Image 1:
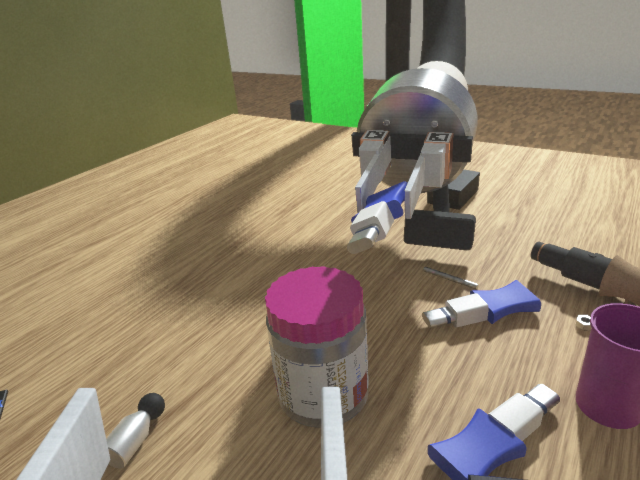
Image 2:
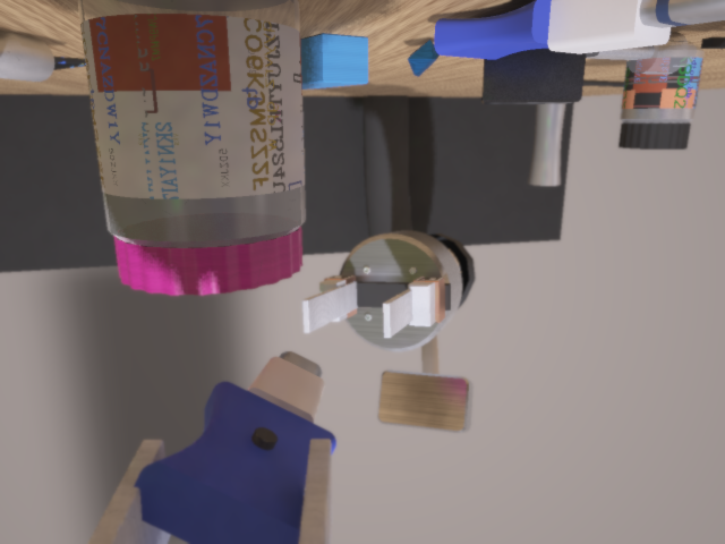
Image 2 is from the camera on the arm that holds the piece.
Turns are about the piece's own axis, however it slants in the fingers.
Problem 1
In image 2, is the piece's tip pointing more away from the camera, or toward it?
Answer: Away

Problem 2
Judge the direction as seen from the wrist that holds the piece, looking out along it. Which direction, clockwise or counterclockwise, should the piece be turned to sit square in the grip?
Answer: Counterclockwise
